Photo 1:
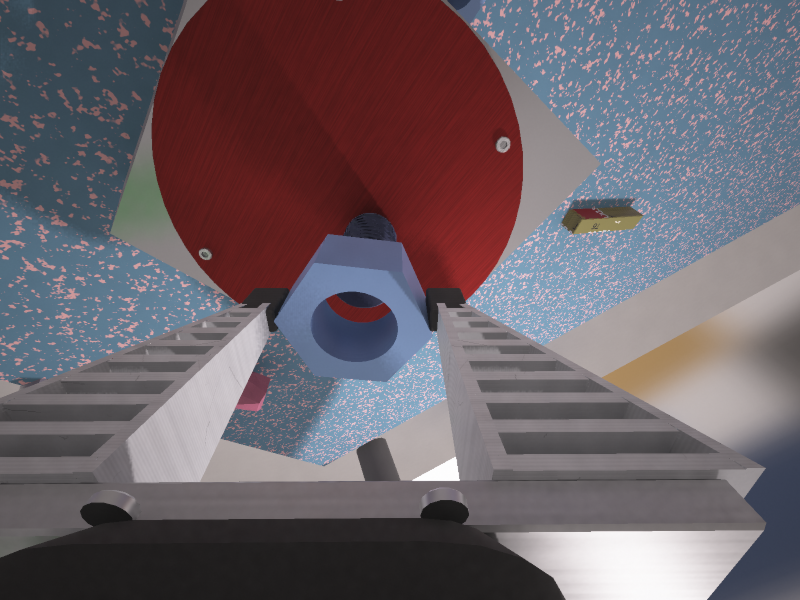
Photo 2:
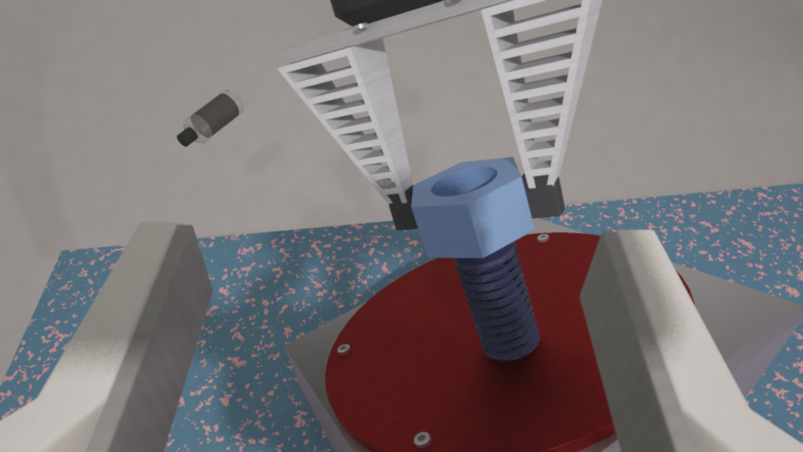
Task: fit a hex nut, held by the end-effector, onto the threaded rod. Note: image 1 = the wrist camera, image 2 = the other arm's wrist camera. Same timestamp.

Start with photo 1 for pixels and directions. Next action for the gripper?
It's lined up and straight, so push it straight on.
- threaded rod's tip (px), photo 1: (362, 281)
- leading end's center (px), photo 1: (360, 292)
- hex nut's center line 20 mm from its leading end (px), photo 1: (354, 328)
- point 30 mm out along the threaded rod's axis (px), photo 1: (353, 333)
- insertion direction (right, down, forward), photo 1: [-0.01, -0.52, 0.85]
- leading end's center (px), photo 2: (478, 231)
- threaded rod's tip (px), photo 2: (483, 249)
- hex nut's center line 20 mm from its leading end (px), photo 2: (464, 182)
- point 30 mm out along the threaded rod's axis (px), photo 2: (462, 176)
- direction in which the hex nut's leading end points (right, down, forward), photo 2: [0.30, 0.88, 0.37]
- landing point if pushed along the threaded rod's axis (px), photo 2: (483, 249)
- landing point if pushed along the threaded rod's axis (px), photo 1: (362, 281)

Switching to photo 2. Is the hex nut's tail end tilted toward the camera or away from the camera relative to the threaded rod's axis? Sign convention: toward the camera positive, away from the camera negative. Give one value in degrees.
0
